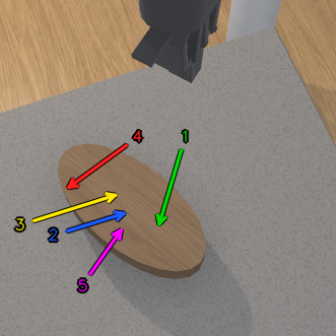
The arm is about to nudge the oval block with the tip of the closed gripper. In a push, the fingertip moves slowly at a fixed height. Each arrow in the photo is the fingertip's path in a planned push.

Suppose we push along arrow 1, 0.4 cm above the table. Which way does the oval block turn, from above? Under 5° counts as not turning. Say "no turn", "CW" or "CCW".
CW
